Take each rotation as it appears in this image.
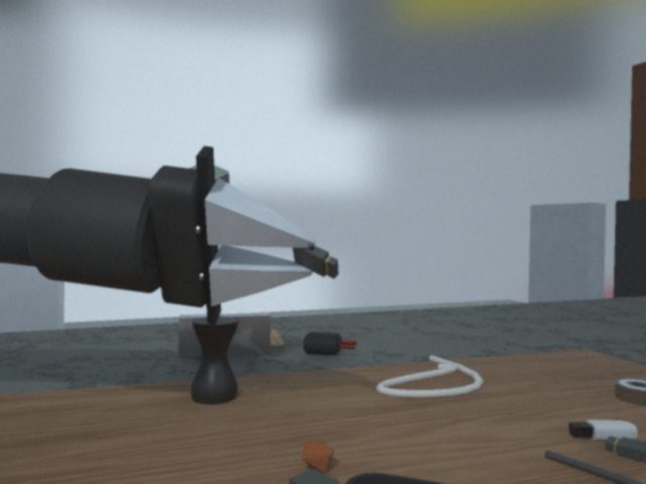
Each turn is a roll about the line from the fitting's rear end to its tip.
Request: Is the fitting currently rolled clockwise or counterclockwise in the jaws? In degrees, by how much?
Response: counterclockwise, 13.9 deg

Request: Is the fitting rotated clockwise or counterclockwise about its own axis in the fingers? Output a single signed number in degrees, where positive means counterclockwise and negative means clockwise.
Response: 13.9
